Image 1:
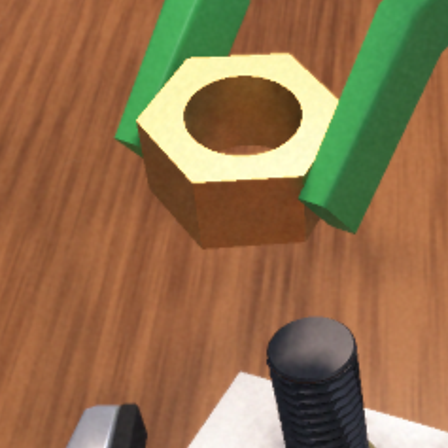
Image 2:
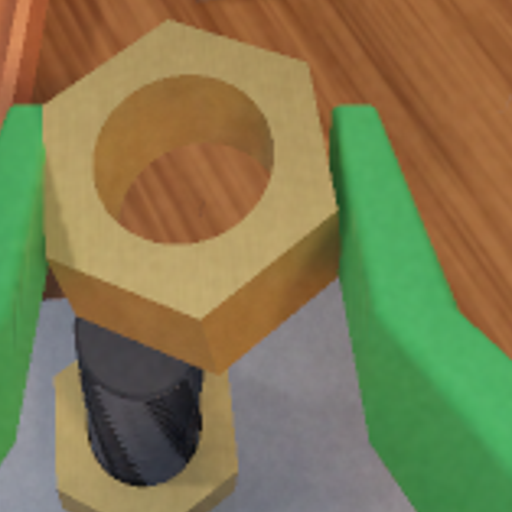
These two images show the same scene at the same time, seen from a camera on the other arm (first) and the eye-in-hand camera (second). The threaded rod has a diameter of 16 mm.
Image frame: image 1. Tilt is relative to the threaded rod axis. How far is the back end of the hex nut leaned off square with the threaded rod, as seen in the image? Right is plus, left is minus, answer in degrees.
4°

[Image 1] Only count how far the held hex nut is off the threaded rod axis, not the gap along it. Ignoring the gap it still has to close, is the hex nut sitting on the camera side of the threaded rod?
No

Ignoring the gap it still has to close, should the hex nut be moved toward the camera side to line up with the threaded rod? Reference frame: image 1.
Yes

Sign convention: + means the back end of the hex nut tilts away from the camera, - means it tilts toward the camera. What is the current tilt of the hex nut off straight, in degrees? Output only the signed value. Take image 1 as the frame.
-8

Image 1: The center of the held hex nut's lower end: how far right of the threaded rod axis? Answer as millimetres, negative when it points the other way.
-5.1

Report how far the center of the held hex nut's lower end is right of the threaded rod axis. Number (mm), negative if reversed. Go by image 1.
-5.1
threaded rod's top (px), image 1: (311, 346)
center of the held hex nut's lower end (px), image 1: (249, 183)
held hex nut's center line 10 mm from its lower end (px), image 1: (244, 133)
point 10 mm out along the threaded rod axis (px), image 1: (304, 305)
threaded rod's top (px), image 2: (139, 328)
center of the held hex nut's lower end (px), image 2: (201, 220)
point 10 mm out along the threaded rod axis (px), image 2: (138, 299)
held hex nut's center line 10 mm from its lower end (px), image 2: (187, 173)
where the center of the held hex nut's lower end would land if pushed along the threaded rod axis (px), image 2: (195, 328)
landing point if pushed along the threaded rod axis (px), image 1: (278, 334)
